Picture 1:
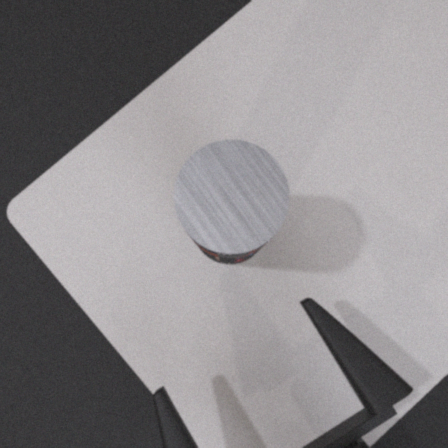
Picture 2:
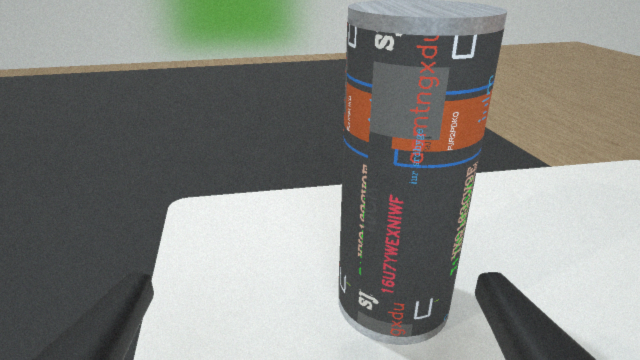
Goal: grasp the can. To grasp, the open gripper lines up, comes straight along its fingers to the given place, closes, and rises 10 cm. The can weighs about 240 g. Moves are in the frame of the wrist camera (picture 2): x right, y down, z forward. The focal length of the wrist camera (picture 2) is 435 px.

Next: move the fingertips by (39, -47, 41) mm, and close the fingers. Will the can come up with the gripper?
Yes

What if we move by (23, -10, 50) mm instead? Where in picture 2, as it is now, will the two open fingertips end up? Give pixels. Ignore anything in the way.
(258, 229) and (488, 229)

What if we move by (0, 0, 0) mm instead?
(152, 286) and (476, 285)

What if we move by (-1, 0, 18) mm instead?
(172, 270) and (454, 270)

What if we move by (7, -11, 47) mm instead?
(217, 228) and (451, 228)

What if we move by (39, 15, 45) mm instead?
(298, 295) and (535, 294)

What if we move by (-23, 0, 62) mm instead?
(153, 249) and (370, 249)

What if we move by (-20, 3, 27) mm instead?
(123, 275) and (389, 274)
